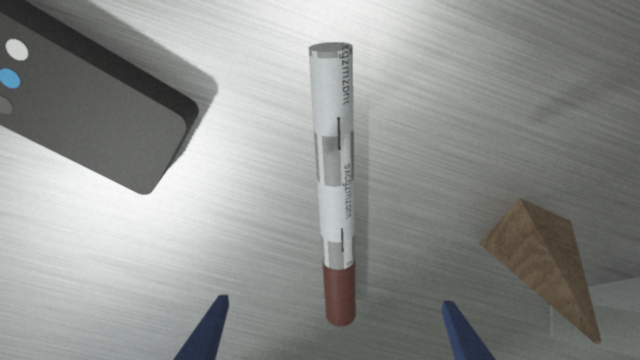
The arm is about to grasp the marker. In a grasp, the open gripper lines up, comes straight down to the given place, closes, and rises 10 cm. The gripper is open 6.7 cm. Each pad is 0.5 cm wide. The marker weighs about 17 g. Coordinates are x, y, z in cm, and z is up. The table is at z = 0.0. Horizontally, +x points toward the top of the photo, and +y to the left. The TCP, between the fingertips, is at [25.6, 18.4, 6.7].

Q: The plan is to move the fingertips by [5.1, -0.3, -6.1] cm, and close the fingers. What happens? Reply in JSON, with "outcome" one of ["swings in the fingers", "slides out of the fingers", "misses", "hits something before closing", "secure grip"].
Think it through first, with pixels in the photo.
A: Open fingertips: [255, 81] and [431, 85]
Their height above the table: 0.6 cm
Way in: clear.
The fingers overlap it by 1.0 cm from their tips.
Width at the pads: 1.5 cm
Once gripped, the pads press on it head-on.
Weight: about 17 g
Center of mass: [336, 207], 5.6 cm horizontally from the middle of where it's gripped
The pads can hold that.
Answer: {"outcome": "secure grip"}
